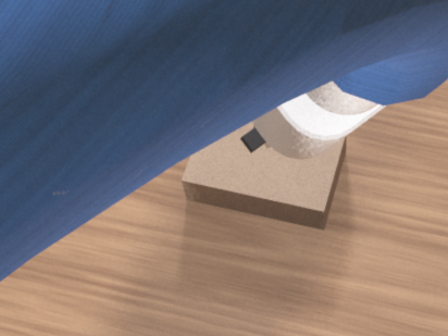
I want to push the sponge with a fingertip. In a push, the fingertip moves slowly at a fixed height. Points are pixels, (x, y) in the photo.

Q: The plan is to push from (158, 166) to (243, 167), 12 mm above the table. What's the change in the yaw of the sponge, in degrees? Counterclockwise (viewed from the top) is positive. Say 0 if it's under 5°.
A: 0
